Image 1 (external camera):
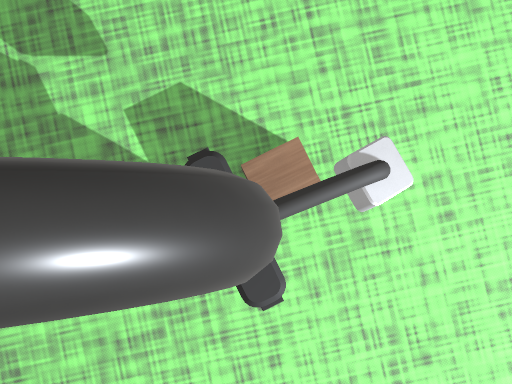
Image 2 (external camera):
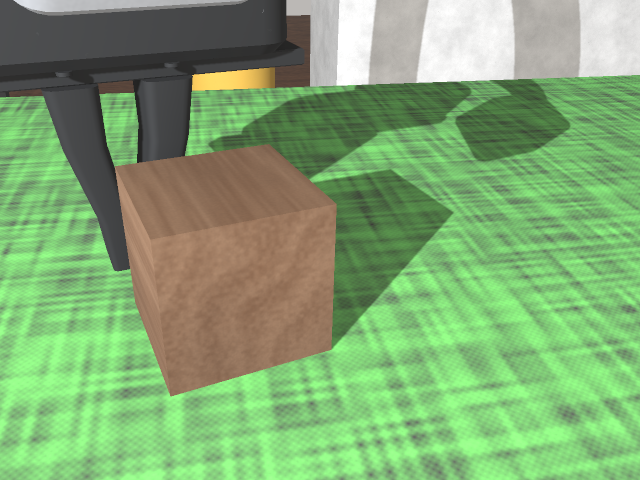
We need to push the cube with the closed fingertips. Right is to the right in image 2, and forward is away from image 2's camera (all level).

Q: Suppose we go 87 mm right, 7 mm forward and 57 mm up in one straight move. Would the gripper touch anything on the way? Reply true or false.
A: true
